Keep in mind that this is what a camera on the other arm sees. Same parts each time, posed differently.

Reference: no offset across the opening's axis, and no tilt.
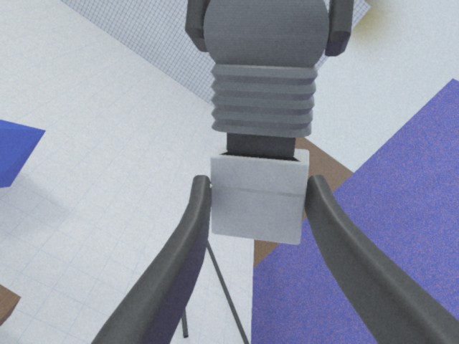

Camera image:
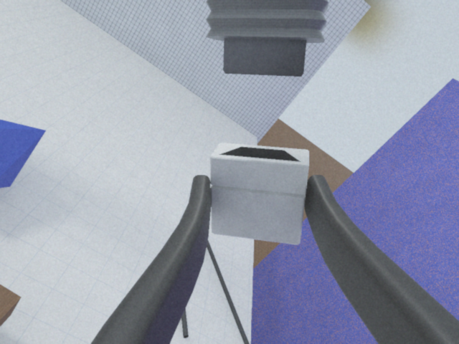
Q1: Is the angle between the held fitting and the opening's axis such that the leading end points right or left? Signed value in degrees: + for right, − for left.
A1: -1
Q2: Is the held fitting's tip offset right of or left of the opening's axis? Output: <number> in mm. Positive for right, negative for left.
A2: 0
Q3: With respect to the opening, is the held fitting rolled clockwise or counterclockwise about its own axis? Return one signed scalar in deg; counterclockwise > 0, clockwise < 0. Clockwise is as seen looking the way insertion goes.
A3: -2
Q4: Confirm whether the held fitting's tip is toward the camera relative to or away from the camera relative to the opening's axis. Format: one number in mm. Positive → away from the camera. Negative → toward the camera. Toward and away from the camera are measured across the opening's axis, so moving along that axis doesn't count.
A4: -8

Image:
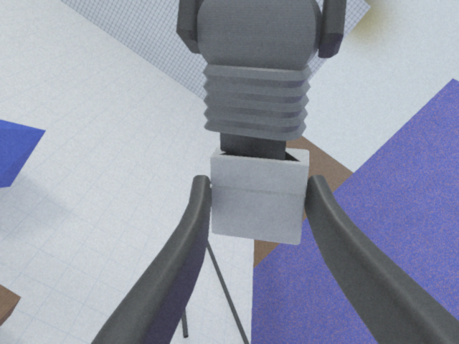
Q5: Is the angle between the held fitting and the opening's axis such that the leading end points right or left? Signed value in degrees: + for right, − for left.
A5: 0
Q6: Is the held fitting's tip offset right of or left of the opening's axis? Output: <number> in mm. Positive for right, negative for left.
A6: -2
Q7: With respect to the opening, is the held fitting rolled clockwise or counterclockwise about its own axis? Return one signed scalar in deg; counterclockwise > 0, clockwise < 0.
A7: -9
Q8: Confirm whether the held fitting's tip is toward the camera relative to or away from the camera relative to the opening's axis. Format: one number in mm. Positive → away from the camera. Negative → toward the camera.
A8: 0

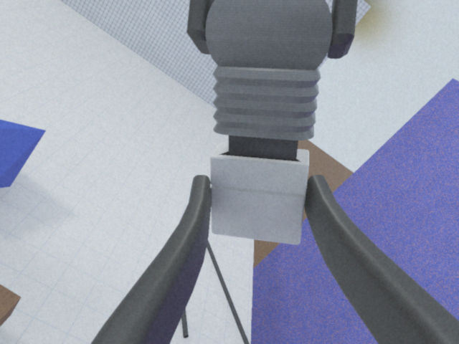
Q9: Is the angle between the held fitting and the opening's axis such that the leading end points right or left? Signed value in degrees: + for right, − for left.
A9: 0
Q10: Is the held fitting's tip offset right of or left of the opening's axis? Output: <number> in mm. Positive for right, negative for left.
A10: +1
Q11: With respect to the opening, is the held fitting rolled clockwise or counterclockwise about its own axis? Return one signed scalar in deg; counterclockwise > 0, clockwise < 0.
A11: 0
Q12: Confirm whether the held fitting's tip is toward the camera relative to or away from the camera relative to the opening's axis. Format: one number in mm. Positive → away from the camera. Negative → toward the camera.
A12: -1

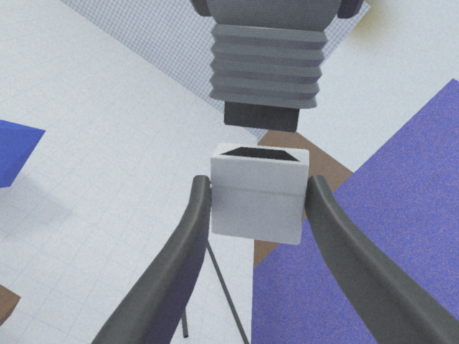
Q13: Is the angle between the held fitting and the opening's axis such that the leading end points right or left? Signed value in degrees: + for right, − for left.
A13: -3
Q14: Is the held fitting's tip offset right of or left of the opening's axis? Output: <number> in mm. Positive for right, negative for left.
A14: -1
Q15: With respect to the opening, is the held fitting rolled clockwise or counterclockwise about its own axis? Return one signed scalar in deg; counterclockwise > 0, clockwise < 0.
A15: +2
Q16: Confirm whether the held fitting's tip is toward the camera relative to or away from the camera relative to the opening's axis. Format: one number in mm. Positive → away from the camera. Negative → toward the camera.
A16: -5
